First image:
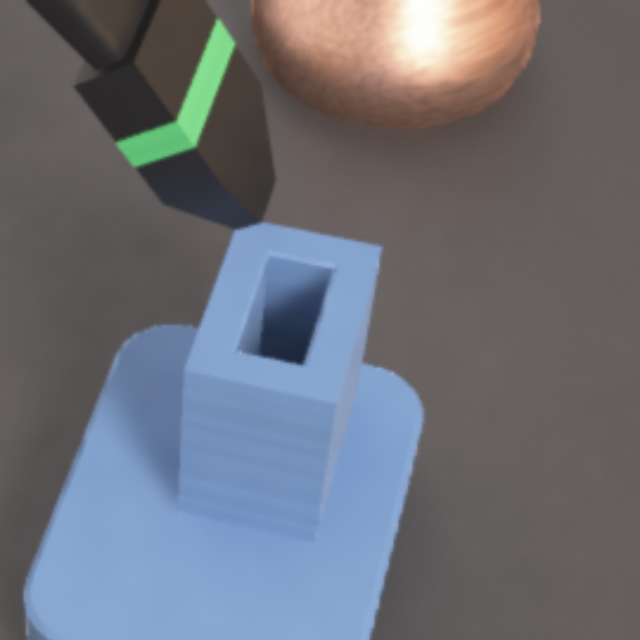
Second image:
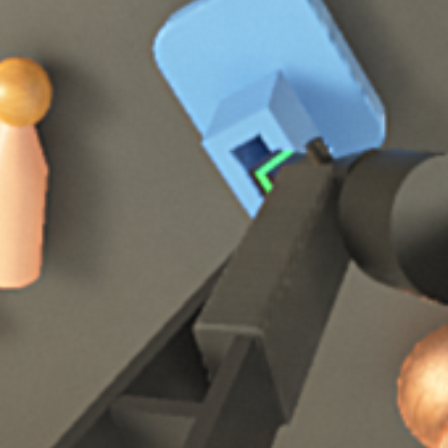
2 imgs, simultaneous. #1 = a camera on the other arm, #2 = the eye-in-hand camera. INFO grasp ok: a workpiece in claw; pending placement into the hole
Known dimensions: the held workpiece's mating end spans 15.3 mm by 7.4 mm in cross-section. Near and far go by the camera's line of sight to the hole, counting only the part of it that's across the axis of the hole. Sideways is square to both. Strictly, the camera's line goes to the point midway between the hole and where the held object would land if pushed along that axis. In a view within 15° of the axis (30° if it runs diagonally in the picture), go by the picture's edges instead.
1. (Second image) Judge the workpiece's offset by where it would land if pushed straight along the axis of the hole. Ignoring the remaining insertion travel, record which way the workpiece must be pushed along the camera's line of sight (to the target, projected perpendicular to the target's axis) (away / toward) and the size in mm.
Away, 4.5 mm

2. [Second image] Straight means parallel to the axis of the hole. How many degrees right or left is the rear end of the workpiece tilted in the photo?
22.0° right.

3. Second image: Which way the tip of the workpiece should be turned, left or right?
It should be turned to the right.

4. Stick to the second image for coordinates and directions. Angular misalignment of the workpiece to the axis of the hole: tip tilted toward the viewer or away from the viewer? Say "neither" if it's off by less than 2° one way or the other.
away

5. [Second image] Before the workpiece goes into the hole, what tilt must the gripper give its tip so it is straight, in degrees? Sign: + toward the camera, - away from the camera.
+27.4°

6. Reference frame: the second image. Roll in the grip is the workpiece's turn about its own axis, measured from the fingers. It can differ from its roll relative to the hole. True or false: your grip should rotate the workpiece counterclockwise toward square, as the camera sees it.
False

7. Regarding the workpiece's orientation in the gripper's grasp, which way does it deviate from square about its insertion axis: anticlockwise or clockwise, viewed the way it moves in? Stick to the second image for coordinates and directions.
Anticlockwise
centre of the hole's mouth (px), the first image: (286, 306)
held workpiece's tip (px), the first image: (256, 205)
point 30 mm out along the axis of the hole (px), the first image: (310, 92)
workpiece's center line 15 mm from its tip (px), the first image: (180, 98)
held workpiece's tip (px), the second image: (265, 187)
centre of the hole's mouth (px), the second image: (264, 171)
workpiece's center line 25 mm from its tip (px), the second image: (316, 200)
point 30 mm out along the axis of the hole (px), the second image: (247, 237)
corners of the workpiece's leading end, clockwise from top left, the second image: (251, 179), (262, 170), (279, 196), (267, 205)
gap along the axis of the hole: 16.4 mm
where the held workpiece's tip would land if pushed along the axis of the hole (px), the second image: (273, 154)
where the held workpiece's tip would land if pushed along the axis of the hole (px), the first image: (247, 314)
